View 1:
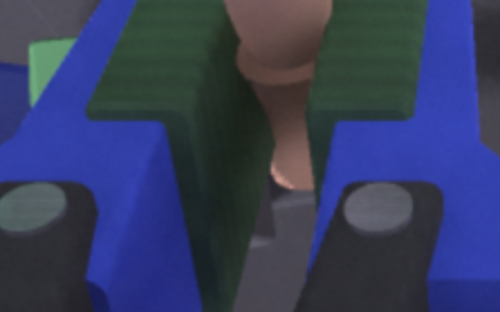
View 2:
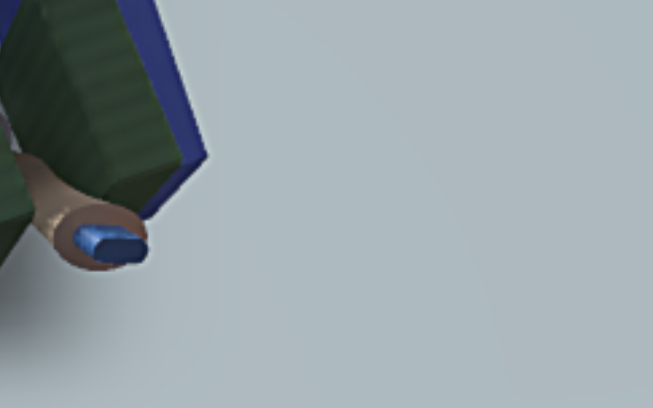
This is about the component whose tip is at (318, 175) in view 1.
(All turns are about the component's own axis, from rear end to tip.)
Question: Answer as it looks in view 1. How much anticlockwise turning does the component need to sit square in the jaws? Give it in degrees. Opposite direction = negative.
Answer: -20

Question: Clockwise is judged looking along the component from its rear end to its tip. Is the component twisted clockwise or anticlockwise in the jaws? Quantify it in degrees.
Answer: Anticlockwise, 20°

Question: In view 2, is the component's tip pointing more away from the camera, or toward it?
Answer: Toward

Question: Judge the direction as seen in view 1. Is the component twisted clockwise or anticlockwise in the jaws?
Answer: Anticlockwise

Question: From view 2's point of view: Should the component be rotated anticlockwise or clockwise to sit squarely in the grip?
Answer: Anticlockwise

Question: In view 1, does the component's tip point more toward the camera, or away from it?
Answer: Away
